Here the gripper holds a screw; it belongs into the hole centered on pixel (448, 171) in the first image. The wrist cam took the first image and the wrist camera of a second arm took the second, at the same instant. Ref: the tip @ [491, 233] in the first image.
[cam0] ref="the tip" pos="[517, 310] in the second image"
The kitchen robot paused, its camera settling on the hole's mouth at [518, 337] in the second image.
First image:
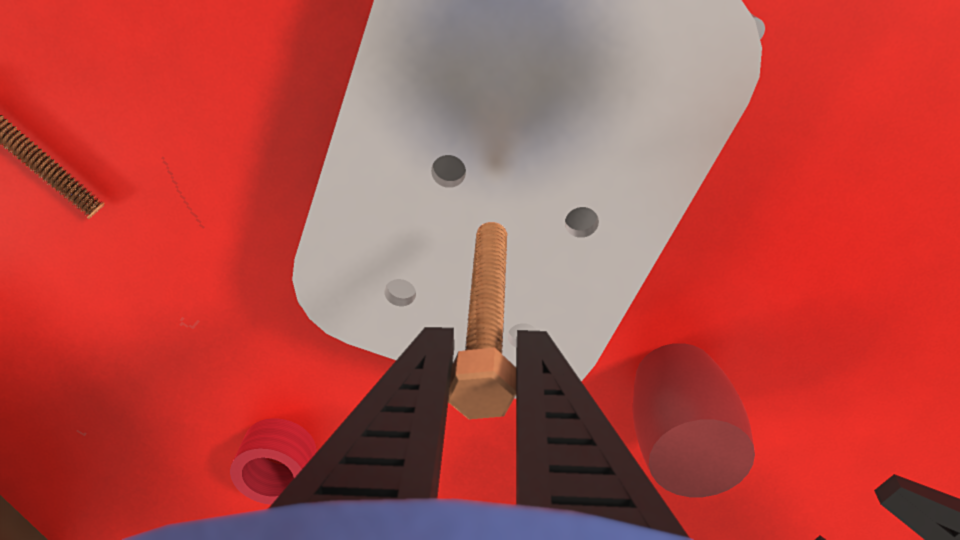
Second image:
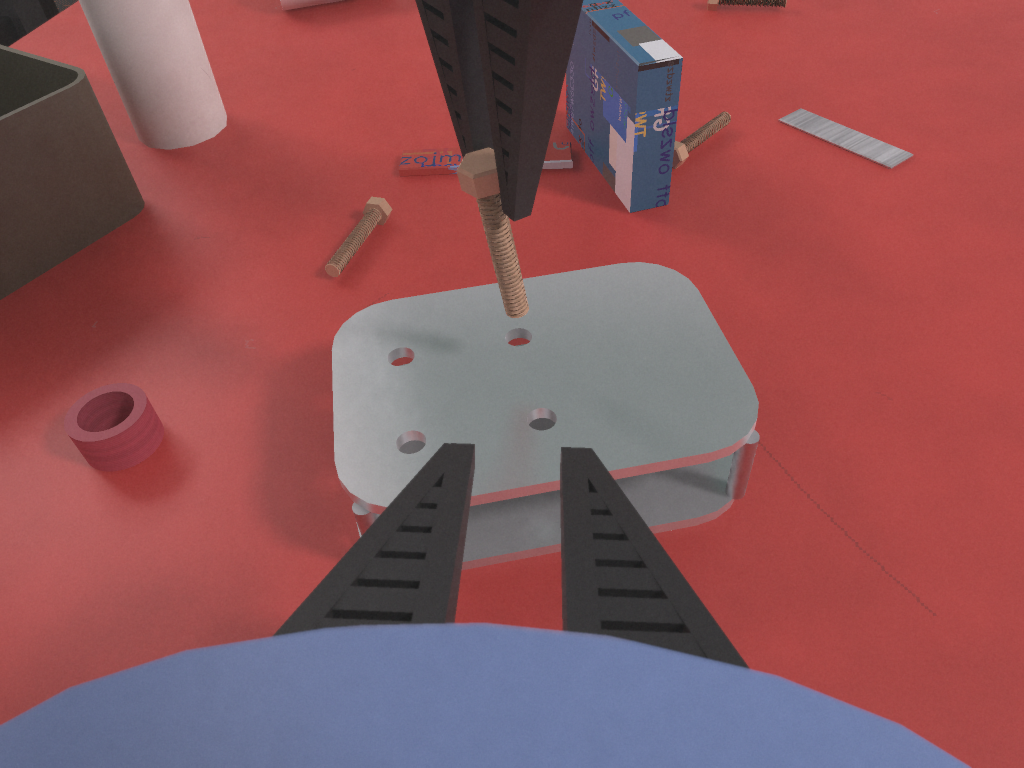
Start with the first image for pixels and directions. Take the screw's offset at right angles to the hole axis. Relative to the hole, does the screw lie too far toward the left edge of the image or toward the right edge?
It lies too far toward the right edge.
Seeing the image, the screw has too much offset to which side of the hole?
The right
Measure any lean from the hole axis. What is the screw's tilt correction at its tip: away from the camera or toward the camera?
The tip needs 8° away from the camera.
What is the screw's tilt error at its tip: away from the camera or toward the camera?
The tip is off by 8° toward the camera.
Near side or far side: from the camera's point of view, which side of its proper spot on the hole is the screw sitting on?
Far side
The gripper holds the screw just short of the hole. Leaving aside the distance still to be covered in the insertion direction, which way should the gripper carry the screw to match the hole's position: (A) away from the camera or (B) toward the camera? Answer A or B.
B
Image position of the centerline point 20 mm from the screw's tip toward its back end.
[487, 300]
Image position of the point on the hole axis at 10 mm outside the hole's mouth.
[444, 190]
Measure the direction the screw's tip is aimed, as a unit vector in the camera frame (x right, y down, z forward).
[0.05, -0.60, 0.80]
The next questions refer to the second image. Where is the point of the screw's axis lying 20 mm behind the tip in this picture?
[501, 246]
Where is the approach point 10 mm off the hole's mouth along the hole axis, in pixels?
[516, 308]
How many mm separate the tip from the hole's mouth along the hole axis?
18.5 mm
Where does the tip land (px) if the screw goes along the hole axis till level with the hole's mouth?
[521, 364]
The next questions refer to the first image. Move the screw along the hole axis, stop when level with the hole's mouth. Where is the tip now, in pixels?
[494, 195]
